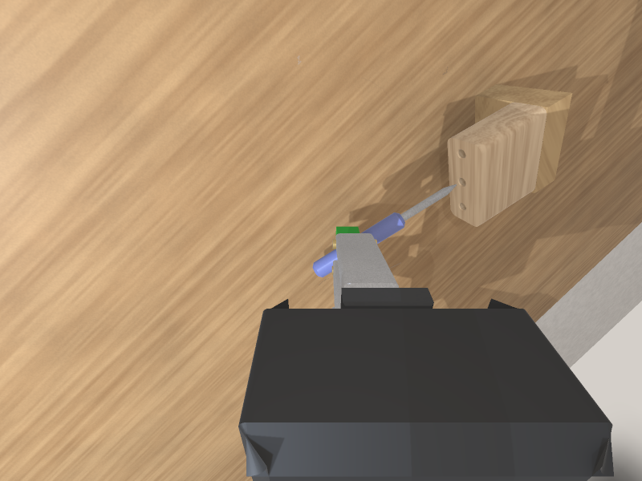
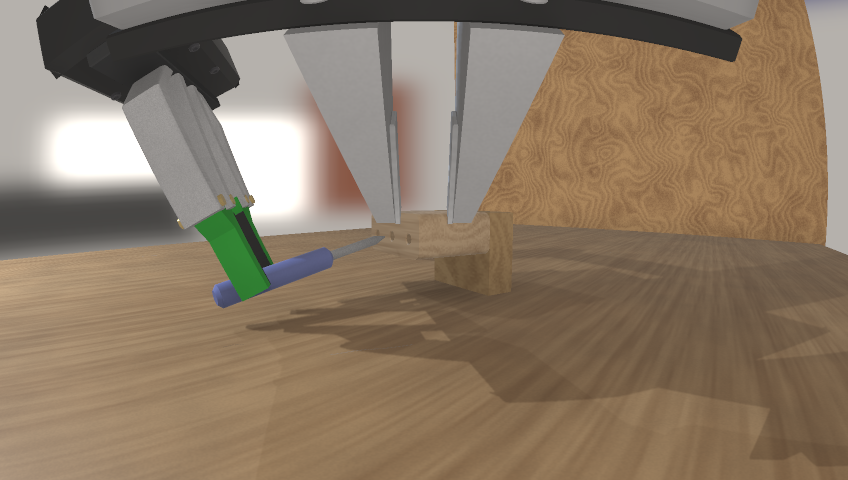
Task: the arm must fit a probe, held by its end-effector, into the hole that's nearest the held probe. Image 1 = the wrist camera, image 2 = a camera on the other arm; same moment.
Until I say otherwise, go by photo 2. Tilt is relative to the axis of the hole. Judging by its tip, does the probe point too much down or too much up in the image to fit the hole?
up
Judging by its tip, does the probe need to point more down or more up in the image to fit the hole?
down
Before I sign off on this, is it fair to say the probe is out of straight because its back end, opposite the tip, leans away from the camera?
No
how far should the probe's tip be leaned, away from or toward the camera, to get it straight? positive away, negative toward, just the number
-11°
